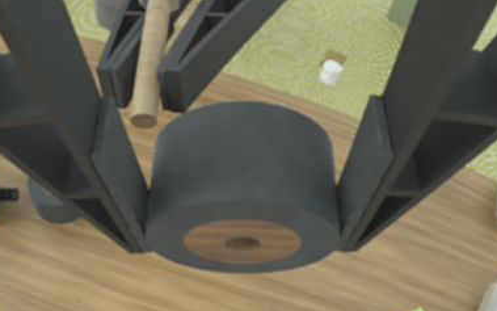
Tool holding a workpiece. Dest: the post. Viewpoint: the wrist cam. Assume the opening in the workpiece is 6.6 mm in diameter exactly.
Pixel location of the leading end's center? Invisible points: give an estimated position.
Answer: x=243, y=153
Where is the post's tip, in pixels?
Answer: x=143, y=121
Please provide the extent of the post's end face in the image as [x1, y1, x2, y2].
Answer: [130, 113, 157, 128]
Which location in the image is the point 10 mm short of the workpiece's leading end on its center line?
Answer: x=242, y=198
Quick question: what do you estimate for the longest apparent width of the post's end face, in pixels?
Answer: 27
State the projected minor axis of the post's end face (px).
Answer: 15
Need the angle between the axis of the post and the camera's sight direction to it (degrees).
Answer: 55.1
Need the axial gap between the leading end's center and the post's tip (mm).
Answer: 3
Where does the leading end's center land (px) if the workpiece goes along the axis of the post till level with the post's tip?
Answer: x=243, y=141
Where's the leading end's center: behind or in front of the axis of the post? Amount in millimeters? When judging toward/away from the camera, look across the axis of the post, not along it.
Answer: 6 mm behind
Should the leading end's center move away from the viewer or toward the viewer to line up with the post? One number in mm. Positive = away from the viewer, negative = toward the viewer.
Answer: -6
